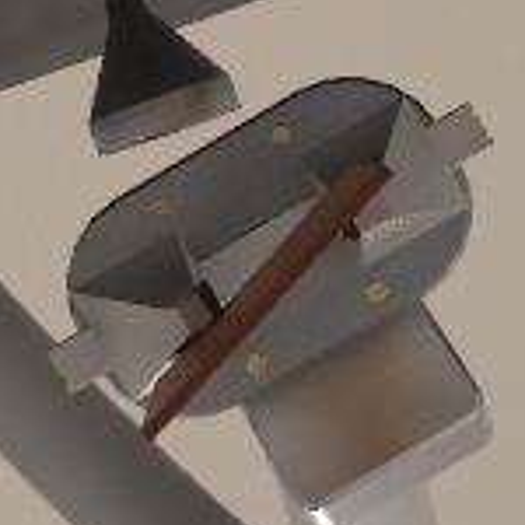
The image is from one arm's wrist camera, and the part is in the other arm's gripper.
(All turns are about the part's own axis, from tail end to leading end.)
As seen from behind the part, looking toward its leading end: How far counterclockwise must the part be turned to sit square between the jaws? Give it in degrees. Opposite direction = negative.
17

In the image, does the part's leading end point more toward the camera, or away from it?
Toward
